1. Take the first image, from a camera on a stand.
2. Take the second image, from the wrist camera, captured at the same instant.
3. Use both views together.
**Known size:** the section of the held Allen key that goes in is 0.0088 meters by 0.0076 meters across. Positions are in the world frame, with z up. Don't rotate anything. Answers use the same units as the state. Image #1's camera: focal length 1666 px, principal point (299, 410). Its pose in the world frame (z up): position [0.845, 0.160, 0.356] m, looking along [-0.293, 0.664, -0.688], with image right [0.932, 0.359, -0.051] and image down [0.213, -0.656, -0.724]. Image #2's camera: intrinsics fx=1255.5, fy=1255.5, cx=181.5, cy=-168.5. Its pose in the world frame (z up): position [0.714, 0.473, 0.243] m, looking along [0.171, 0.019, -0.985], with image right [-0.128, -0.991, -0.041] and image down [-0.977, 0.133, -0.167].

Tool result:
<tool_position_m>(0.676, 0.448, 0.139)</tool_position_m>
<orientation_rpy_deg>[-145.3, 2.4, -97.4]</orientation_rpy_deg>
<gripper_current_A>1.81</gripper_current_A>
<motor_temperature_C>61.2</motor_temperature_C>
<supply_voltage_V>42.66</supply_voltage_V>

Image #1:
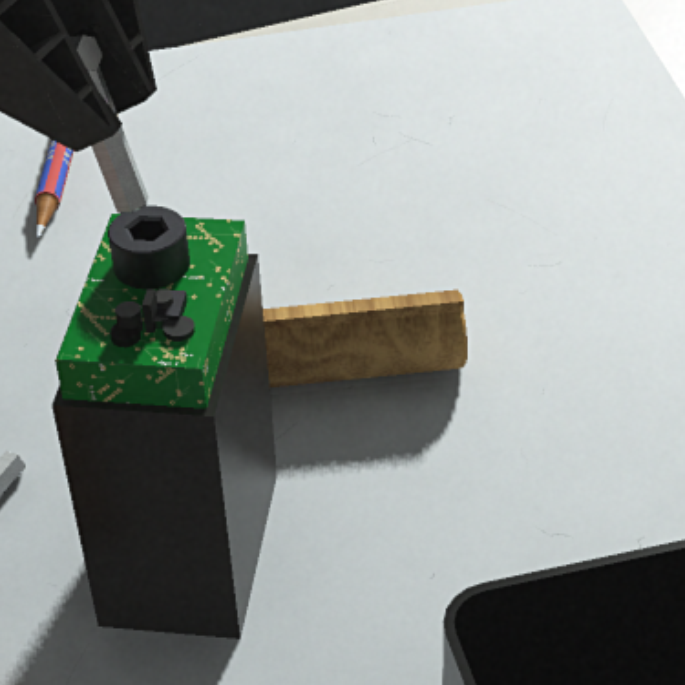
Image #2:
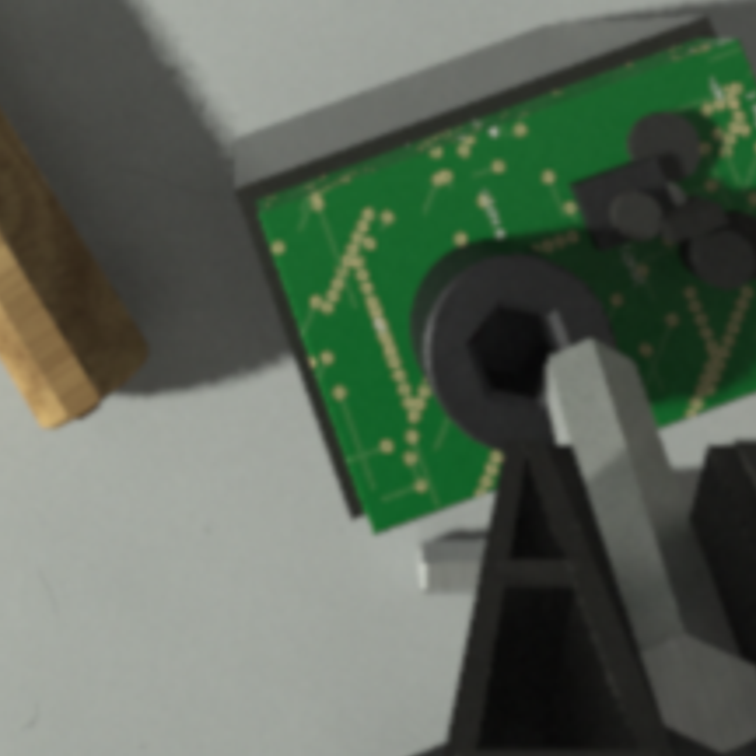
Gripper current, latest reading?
1.81 A
